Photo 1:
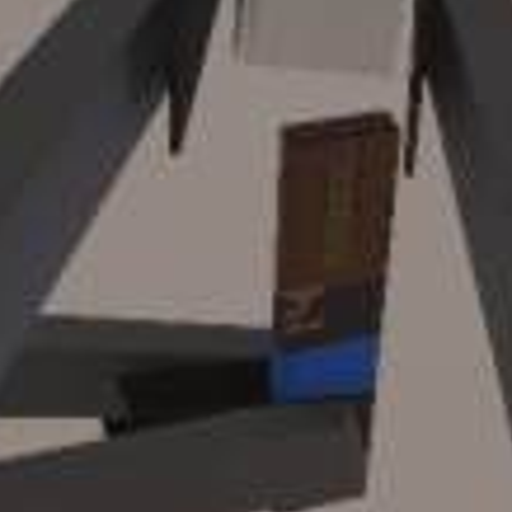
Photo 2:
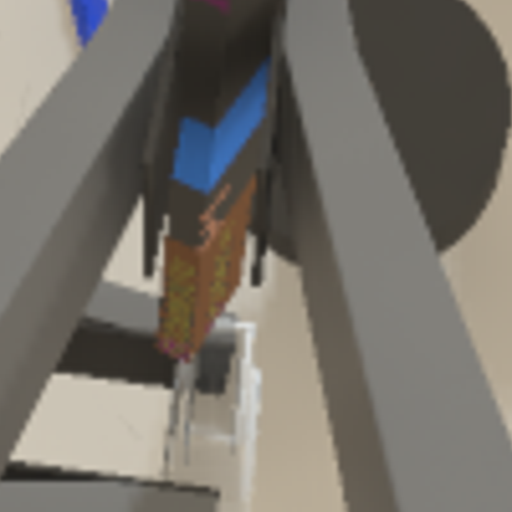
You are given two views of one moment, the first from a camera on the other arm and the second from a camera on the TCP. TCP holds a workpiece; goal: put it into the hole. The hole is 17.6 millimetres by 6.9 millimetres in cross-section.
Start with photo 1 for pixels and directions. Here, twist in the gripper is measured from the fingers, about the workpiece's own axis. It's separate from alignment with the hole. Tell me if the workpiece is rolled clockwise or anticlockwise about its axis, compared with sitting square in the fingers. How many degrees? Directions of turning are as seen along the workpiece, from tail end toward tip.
Clockwise, 23°

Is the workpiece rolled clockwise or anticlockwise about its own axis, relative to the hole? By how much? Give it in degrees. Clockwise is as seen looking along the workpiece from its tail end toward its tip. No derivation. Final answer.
Clockwise, 23°

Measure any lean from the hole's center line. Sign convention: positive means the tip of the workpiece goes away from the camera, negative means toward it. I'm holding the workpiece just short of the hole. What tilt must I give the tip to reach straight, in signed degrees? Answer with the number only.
4

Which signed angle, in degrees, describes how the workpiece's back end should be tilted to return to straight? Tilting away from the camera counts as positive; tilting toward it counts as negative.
-4°

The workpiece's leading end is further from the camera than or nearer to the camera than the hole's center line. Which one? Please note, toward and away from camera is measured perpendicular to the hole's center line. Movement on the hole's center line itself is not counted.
Nearer

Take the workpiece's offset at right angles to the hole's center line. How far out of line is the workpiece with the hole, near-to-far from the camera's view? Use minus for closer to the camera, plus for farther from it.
-2.9 mm
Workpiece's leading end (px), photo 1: (341, 126)
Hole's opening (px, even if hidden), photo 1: (317, 51)
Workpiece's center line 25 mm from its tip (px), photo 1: (331, 262)
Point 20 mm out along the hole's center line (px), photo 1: (309, 172)
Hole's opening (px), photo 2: (213, 378)
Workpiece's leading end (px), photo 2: (198, 317)
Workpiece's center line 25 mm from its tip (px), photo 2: (211, 212)
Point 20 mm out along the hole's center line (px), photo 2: (215, 302)
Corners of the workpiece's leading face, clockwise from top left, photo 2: (209, 271), (240, 286), (187, 365), (155, 349)
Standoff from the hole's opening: 10.0 mm
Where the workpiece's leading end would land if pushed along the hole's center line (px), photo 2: (198, 354)
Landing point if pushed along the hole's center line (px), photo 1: (345, 64)

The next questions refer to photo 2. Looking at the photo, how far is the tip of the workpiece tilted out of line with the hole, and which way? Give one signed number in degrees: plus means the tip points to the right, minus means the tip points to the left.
-4°

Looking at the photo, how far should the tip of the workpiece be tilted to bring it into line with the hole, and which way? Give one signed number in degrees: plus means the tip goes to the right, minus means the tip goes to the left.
4°
